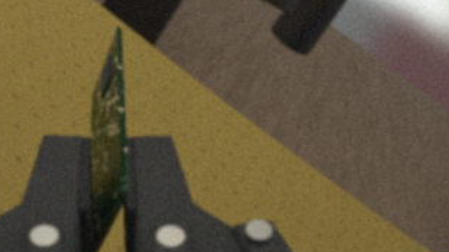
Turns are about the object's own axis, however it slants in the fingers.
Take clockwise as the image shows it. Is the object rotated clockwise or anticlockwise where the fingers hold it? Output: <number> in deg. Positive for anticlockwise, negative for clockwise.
-17.4
